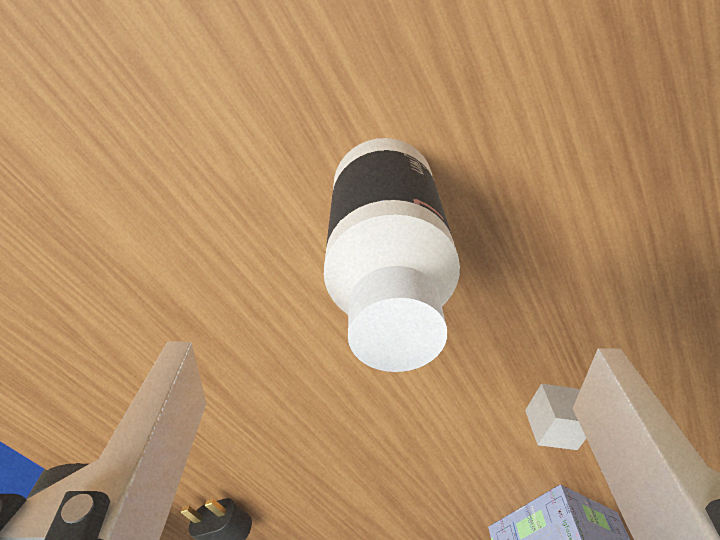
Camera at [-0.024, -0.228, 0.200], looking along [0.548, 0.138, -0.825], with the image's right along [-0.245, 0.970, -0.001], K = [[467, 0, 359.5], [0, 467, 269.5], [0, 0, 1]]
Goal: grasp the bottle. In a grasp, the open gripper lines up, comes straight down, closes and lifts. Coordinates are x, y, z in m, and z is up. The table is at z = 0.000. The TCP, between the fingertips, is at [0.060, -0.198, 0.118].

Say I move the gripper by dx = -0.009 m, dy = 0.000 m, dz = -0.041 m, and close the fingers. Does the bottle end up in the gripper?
Yes.

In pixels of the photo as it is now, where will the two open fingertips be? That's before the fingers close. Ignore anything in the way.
[237, 256] and [546, 262]

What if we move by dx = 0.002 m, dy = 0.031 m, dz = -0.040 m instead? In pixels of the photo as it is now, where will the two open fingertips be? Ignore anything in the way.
[329, 305] and [619, 310]

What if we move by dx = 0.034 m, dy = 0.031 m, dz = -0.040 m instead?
[310, 369] and [570, 373]

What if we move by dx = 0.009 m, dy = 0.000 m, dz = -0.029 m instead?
[224, 324] and [533, 329]

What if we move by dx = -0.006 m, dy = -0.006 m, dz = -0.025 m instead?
[202, 292] and [541, 298]

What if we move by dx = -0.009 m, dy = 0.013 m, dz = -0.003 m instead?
[258, 352] and [644, 358]

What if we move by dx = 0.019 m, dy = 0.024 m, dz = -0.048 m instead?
[300, 321] and [564, 325]
